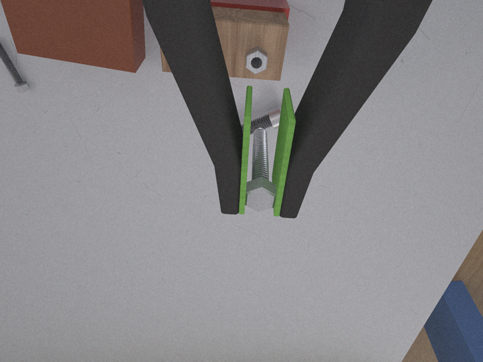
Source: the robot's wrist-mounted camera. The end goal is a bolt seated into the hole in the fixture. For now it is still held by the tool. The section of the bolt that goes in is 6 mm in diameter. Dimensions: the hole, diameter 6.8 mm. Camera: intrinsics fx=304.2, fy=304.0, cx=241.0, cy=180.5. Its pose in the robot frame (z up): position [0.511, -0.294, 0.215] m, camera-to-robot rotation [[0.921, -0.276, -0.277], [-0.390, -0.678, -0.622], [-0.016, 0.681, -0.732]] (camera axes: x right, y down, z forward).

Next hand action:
Tilt the bolt's back end 4° farther from the camera, pivoting on its tip. Then push it straight in.
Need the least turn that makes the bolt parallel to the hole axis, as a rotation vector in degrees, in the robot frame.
[4, 0, 0]
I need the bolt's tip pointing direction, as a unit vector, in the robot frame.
[0.01, -0.07, -1.00]
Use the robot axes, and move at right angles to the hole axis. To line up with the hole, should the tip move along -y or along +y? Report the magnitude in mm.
0 mm
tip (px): x=260, y=133
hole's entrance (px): x=256, y=62
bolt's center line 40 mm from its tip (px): x=260, y=199
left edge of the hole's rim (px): x=250, y=63
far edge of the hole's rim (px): x=256, y=68
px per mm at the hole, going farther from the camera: 1.7
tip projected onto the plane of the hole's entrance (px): x=256, y=63
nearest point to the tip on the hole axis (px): x=260, y=133
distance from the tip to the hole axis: 0 mm
